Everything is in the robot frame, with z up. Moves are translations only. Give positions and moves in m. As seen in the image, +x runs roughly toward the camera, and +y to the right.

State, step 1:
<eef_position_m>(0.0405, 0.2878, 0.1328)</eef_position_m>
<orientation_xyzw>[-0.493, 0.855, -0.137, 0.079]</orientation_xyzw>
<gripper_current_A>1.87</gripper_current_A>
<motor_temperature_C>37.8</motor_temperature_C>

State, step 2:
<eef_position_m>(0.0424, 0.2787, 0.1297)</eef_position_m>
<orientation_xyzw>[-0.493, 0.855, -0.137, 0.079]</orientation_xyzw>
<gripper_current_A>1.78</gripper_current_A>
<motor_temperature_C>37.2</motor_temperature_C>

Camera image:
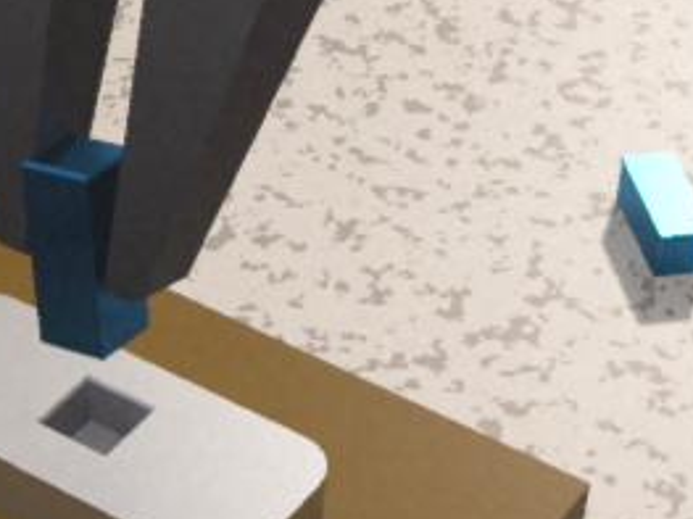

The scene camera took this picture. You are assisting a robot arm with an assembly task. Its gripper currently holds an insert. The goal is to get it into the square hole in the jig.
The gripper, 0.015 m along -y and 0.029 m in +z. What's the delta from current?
(0.0000, -0.0150, 0.0290)
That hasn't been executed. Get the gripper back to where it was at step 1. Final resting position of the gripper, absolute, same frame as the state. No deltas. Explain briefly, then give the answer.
Now at (0.0424, 0.2787, 0.1297)
Move by (-0.0019, 0.0091, 0.0031)
x: 0.0424 - 0.0019 = 0.0405
y: 0.2787 + 0.0091 = 0.2878
z: 0.1297 + 0.0031 = 0.1328
So: (0.0405, 0.2878, 0.1328)
